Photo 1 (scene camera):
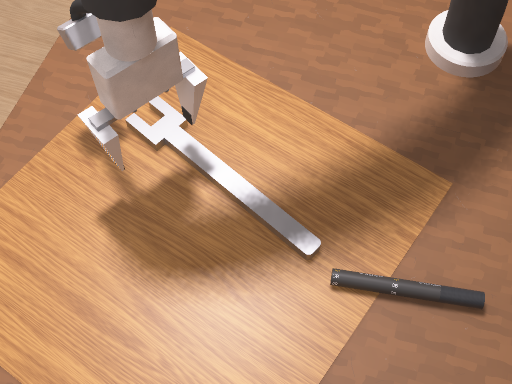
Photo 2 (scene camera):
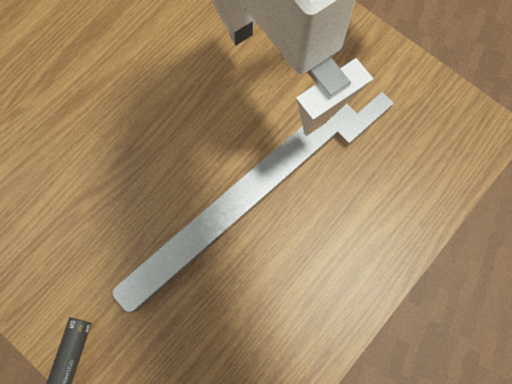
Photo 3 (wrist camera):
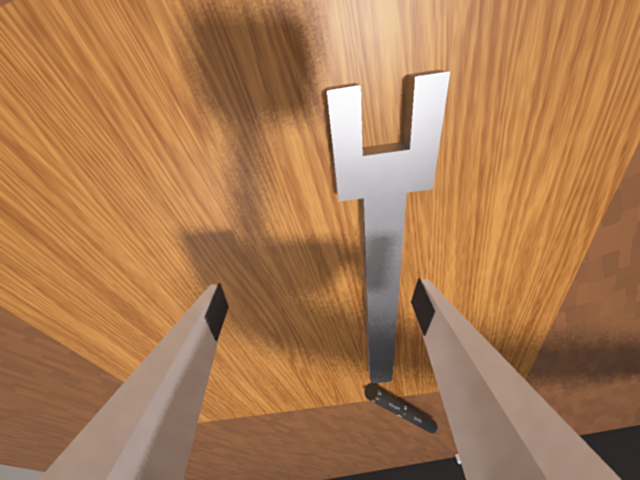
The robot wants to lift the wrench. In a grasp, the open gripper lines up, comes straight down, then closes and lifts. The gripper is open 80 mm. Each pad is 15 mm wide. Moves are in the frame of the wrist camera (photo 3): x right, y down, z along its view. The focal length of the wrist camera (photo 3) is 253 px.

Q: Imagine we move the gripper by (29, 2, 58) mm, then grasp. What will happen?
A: It's held firmly, and lifts cleanly.

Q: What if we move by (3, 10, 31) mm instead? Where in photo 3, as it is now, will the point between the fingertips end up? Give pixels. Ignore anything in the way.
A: (324, 299)

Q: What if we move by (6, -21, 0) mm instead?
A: (333, 242)
